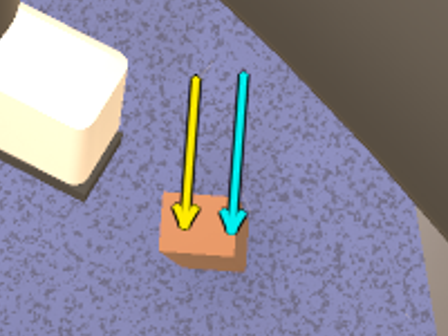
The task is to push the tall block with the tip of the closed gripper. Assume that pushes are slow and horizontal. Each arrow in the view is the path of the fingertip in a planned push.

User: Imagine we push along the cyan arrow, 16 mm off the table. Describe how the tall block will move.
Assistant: It slides, and turns clockwise by about 20° (seen from above).
